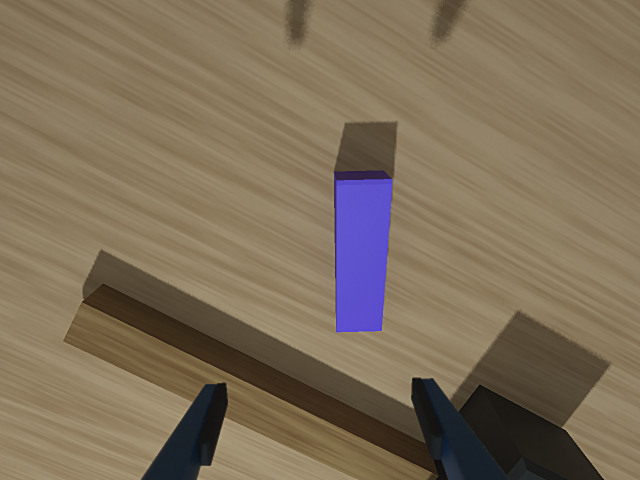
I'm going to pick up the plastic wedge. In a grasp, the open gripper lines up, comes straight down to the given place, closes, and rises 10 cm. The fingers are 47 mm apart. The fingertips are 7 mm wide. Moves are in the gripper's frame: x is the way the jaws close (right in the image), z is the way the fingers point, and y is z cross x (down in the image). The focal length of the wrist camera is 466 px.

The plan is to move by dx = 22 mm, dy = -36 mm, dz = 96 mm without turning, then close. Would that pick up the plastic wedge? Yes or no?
Yes

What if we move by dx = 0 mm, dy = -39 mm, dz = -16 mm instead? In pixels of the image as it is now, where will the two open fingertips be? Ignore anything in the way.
(198, 268) and (433, 263)

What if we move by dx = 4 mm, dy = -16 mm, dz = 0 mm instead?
(237, 335) and (428, 330)

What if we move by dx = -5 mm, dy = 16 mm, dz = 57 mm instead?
(244, 340) and (366, 337)
